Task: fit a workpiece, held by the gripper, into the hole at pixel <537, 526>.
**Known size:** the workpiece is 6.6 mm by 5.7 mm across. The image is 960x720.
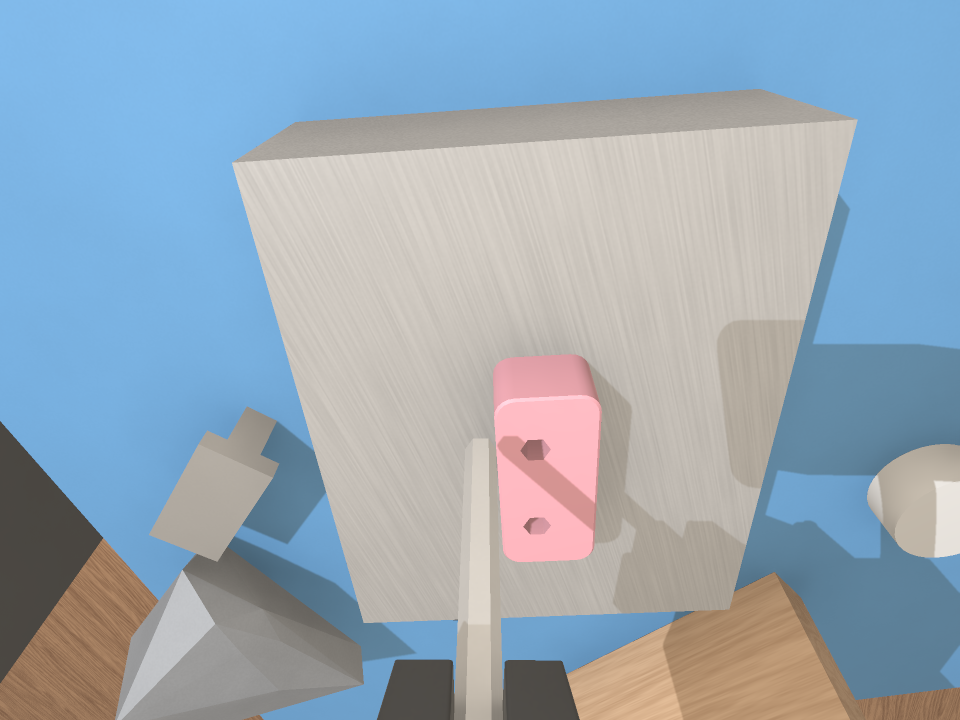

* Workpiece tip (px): [480, 447]
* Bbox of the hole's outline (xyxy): [524, 517, 550, 534]
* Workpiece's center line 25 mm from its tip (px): [480, 540]
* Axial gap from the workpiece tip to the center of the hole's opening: 9.6 mm
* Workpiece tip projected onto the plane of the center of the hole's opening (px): [480, 420]
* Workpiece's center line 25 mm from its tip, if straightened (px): [480, 540]

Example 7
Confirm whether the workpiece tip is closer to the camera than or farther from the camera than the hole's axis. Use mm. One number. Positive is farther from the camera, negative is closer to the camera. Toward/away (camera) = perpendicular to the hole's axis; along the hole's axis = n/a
-35.6

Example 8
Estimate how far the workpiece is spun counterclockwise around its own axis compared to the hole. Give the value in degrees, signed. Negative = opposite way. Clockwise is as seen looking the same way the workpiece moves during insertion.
-4

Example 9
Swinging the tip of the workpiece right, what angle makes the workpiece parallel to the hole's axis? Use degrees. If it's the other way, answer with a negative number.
0

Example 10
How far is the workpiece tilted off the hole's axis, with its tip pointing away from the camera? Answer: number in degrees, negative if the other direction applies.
1
